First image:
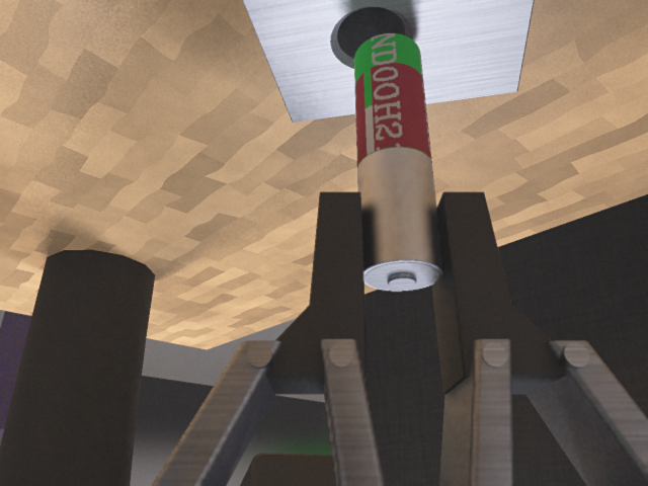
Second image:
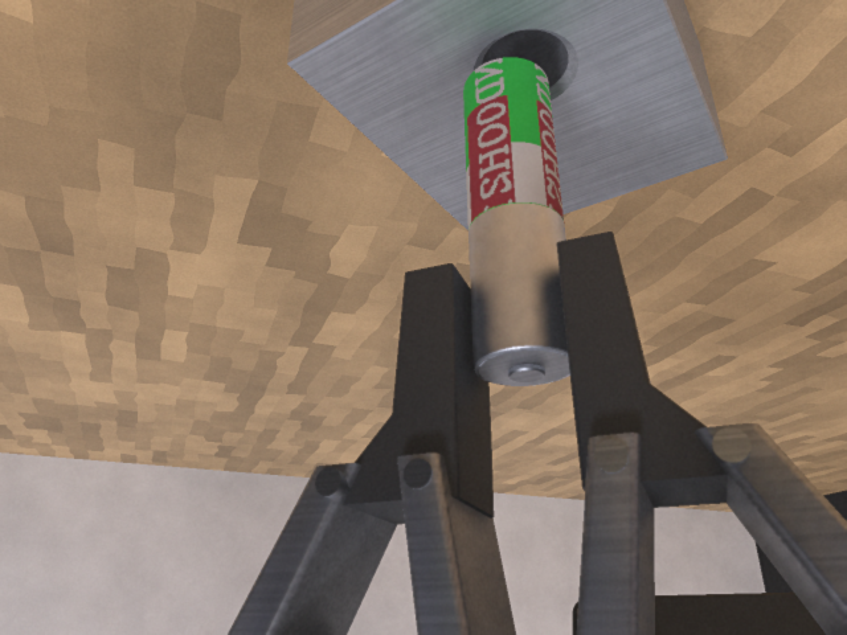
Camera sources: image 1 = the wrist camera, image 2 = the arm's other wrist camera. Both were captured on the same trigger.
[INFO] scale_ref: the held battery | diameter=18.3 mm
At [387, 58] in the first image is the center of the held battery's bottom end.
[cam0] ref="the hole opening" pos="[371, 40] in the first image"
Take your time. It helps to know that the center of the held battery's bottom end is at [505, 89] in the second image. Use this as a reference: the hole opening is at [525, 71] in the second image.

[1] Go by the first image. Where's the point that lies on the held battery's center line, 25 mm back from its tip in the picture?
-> [392, 131]

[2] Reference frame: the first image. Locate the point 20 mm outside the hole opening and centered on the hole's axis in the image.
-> [374, 96]

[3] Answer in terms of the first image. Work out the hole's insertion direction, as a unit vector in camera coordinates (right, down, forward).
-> [0.00, -0.90, 0.44]

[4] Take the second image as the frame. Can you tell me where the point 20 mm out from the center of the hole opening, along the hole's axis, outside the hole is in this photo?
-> [531, 143]

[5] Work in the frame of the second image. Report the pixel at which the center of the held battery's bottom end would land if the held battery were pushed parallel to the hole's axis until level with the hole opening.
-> [504, 71]

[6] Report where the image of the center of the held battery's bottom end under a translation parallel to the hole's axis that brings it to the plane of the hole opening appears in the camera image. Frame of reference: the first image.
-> [386, 45]

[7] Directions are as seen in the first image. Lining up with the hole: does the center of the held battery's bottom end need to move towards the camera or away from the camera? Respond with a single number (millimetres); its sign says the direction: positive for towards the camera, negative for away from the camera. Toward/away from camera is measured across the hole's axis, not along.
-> 2.2

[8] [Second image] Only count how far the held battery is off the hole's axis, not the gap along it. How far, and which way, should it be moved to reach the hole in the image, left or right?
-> 4.5 mm right

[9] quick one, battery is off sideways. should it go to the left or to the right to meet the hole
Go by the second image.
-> to the right
